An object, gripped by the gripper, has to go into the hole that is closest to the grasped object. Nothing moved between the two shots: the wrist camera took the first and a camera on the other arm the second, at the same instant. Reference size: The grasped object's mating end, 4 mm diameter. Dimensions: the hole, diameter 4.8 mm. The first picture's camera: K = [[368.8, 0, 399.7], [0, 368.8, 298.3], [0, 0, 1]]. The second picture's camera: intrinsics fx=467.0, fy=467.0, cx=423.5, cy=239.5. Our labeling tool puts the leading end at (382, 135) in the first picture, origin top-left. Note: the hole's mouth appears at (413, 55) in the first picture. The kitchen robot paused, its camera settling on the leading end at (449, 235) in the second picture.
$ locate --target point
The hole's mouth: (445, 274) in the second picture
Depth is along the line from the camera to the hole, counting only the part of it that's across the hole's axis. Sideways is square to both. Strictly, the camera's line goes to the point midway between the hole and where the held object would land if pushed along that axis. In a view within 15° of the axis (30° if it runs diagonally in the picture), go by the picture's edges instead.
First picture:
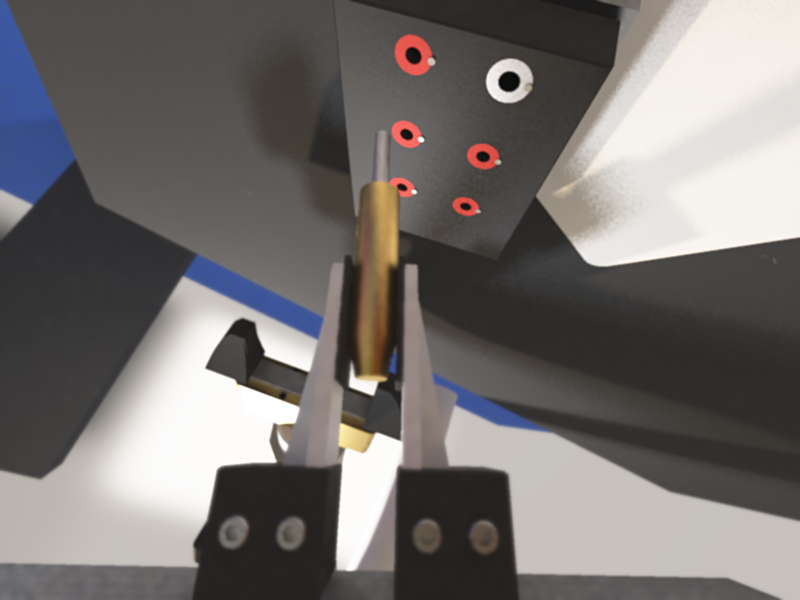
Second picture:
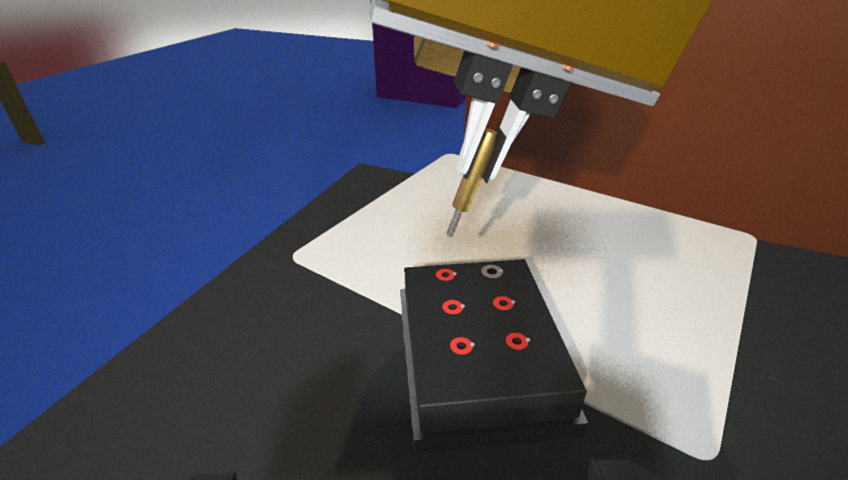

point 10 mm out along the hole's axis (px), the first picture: (401, 79)
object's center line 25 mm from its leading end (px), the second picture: (465, 195)
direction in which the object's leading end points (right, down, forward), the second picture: [-0.29, 0.80, 0.53]
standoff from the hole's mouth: 27.9 mm
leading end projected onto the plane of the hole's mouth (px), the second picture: (448, 276)
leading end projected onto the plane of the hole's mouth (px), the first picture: (416, 64)
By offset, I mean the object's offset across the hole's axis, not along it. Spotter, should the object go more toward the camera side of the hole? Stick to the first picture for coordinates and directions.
Yes
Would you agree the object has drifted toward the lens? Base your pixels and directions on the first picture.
No
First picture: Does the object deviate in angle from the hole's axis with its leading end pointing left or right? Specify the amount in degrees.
17 degrees left
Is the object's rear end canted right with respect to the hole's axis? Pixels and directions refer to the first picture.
yes
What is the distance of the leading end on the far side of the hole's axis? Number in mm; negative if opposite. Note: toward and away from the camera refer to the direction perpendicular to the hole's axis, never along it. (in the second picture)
-2.0
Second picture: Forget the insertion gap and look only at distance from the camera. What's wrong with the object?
Too close to the camera.
